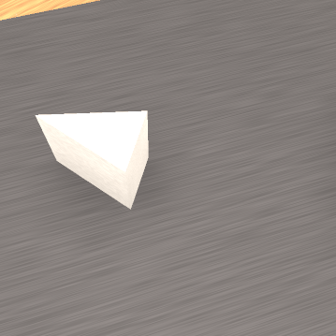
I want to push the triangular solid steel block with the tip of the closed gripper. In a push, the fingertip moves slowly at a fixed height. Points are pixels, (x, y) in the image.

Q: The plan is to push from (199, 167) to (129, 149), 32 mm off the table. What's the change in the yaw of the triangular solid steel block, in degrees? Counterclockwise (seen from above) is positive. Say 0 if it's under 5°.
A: 0
